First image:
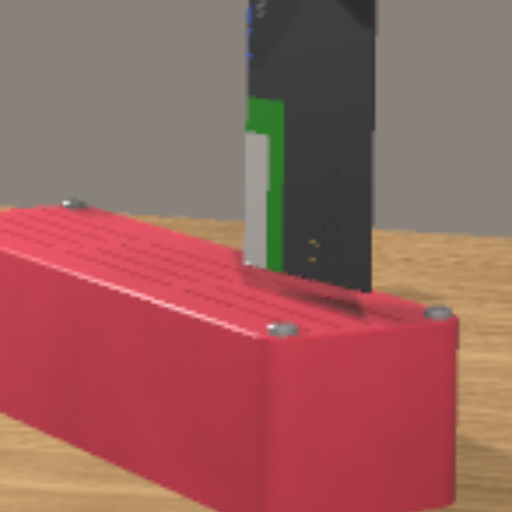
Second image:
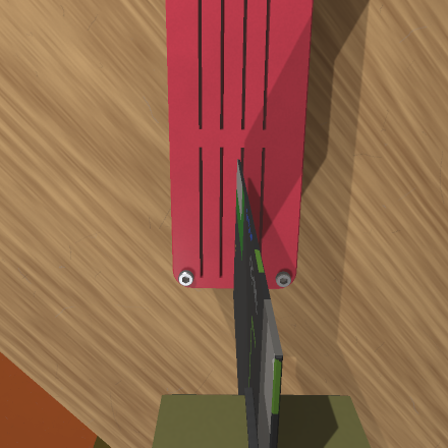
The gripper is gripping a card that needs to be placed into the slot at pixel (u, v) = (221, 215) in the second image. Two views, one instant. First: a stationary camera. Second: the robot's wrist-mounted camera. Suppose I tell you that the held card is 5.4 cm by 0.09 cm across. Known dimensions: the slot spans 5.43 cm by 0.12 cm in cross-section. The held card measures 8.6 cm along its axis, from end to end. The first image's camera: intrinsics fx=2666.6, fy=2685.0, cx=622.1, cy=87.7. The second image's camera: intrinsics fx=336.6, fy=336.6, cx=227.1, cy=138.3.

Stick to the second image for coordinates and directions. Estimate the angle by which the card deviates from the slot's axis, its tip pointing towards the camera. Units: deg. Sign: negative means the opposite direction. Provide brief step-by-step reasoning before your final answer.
Tip at (236,230)
50 mm back along its center line: (245,330)
If it were straight, that would be at (240,336)
The difference has a component of 6.8 px closer to the camera
At about 3.81 px/mm, that's 6.8 / 3.81 = 1.8 mm
Its rear end leans asin(1.8 / 50) = 2° that way, so its tip points farther from the camera
So: -2
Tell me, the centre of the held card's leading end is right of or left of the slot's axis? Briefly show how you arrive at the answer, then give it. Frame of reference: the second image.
Tip at (236,230), slot at (221,215)
Gap along the axis ≈ 6.2 mm
Pushed straight in, it lands at (236,222)
Its miss has a component of 15.0 px right
Scale that way ≈ 2.59 px/mm
Offset = 15.0 / 2.59 = 5.8 mm
So: right
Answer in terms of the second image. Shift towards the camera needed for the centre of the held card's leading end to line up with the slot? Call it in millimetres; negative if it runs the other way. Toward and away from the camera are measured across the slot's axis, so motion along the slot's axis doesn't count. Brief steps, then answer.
The second image: tip at (236,230), slot at (221,215)
The first image: tip at (305,278), slot at (275,306)
Let g be the gap along the axis, d the offset away from the second image's camera, and s the offset to the right in the second image
s ≈ 5.8 mm
In the second image it looks 4.9 mm out along the axis: 0.43 g + 0.9 d - 0.05 s = 4.9
In the first image it looks 6.2 mm out along the axis: 0.98 g - 0.16 d + 0.09 s = 6.2
Solving: g = 6.2 mm, d = 2.8 mm
So: 2.8
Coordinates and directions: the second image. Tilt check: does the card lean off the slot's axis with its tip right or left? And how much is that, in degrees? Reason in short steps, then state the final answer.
Tip at (236,230)
50 mm back along its center line: (245,330)
If it were straight, that would be at (240,336)
The difference has a component of 5.0 px right
At about 4.47 px/mm, that's 5.0 / 4.47 = 1.1 mm
Its rear end leans asin(1.1 / 50) = 1° that way, so its tip points left
So: left, 1°
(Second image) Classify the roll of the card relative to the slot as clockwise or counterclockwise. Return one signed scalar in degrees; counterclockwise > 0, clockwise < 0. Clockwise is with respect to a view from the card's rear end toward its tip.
-1
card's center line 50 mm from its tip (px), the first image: (309,51)
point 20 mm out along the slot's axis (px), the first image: (277,216)
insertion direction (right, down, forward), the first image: [-0.03, 0.99, 0.10]
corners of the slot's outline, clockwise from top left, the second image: (219,150), (223,150), (222,275), (219,275)
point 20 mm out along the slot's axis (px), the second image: (219,242)
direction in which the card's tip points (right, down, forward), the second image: [-0.02, -0.18, 0.98]
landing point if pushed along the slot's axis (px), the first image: (304,306)
